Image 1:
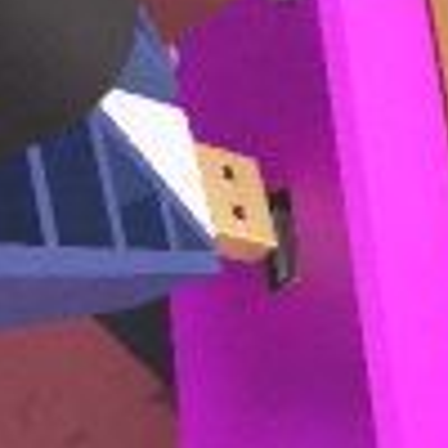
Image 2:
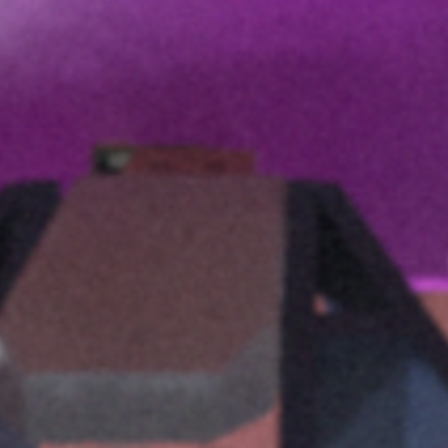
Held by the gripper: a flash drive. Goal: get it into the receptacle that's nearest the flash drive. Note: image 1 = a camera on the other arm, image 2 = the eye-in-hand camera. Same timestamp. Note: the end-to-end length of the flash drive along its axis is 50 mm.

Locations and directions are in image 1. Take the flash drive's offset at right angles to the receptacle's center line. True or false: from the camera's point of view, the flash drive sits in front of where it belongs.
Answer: False

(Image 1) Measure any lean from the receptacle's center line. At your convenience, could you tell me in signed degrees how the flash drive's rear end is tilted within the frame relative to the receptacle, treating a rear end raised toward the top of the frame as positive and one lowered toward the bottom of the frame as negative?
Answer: -5°

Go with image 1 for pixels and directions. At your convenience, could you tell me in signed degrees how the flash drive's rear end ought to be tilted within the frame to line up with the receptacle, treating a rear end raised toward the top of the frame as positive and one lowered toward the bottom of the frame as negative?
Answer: +5°

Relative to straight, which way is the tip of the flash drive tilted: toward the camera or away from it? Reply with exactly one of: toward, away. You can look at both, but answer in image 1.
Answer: away

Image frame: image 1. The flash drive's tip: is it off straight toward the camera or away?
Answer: Away, by 4°.

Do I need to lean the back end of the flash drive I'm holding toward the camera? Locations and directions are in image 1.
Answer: No.

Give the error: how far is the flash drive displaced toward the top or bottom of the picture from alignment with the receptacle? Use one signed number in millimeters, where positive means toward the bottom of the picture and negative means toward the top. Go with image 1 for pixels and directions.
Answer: -1.9 mm

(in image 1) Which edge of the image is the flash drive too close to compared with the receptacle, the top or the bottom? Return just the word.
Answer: top

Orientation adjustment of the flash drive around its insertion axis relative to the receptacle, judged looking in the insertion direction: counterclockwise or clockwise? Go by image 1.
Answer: clockwise

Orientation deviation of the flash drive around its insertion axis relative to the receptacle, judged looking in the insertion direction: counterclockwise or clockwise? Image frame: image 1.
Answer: counterclockwise

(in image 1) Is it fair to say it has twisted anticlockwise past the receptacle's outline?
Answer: Yes
